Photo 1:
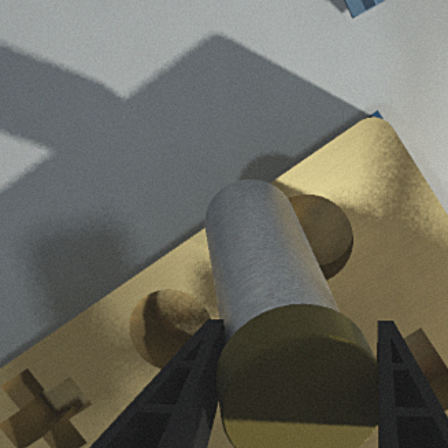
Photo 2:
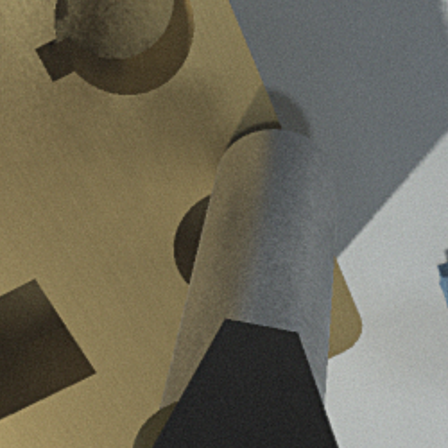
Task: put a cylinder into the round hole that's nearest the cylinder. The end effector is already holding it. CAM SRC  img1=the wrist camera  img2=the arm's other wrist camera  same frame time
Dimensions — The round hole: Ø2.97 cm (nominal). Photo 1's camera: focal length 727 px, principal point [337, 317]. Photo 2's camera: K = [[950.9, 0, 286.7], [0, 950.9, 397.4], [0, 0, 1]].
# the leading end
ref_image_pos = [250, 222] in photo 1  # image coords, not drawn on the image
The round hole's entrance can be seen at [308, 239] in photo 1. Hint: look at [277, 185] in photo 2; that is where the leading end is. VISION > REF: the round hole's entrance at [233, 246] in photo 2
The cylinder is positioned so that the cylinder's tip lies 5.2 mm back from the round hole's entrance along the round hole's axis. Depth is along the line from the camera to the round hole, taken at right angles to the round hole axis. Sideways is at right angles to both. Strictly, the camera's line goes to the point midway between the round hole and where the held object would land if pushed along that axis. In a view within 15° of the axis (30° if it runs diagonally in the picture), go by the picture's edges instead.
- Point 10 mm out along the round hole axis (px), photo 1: [306, 244]
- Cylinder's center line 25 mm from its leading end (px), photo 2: [267, 248]
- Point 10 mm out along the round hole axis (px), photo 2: [241, 263]
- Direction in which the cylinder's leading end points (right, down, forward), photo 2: [0.07, -0.70, 0.71]
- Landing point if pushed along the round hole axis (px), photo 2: [272, 178]
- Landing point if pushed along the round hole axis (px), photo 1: [252, 220]
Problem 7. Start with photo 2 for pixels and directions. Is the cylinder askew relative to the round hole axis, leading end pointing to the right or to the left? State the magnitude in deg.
Right, 20.4°
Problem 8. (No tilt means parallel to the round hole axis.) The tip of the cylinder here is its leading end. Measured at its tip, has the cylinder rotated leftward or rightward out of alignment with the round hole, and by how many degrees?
Rightward, 20.4°
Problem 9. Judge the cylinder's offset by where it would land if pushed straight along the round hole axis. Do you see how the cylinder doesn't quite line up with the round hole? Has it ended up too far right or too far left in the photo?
It's ended up too far right.
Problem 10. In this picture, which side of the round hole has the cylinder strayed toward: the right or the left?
It has strayed toward the right.
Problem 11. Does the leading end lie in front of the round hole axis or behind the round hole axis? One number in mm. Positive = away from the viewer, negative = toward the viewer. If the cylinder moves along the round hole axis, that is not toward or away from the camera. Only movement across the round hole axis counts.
-10.9
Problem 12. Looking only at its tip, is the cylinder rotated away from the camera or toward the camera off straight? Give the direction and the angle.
Toward the camera, 2.8°
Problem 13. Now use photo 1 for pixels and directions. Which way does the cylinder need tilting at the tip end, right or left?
Right
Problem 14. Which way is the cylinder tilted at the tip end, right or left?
Left
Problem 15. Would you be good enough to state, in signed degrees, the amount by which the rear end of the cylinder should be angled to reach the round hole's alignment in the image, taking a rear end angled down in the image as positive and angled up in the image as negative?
-14.7°
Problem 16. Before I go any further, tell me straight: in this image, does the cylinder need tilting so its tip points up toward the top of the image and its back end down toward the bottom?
No
